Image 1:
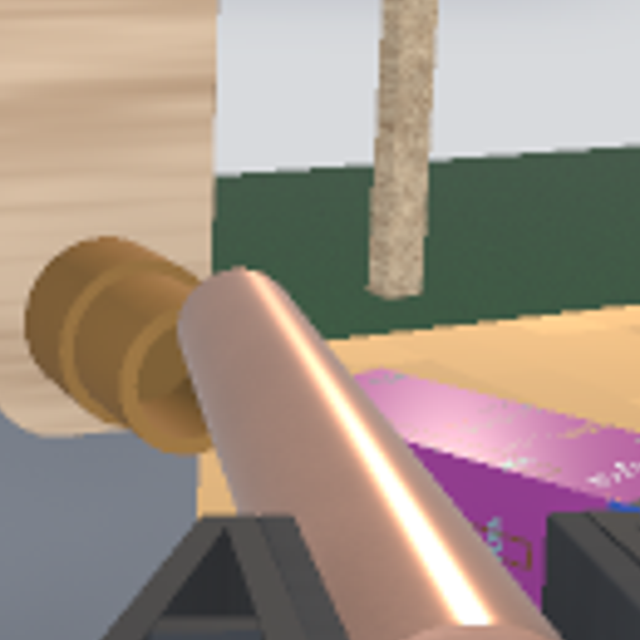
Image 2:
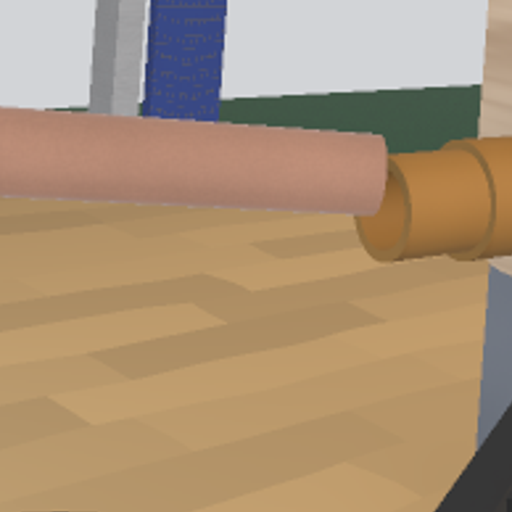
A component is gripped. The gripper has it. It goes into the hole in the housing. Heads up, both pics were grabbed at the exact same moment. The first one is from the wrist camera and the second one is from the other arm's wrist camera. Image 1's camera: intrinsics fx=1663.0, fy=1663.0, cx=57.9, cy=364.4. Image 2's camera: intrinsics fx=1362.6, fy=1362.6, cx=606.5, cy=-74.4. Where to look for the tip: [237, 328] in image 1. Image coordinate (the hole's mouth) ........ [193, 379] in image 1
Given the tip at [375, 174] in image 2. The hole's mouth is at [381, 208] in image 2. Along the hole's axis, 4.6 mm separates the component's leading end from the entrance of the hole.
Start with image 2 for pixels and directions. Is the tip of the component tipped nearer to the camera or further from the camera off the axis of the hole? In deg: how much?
nearer, 17°
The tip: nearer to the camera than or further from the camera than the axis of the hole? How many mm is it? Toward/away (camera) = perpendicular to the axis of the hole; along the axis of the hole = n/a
nearer, 6.0 mm
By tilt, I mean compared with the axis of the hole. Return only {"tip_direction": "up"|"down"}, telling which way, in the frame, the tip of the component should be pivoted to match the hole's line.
{"tip_direction": "up"}
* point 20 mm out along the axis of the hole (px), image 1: [256, 422]
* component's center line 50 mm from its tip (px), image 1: [285, 415]
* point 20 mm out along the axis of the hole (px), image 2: [292, 218]
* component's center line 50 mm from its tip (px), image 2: [107, 158]
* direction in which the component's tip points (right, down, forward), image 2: [0.91, 0.13, 0.40]
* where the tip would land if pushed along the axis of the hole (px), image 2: [395, 173]
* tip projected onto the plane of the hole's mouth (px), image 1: [223, 320]
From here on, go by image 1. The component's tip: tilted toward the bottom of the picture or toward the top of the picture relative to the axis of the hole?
down
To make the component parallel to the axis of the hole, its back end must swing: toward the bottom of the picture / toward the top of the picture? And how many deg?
down, 4°
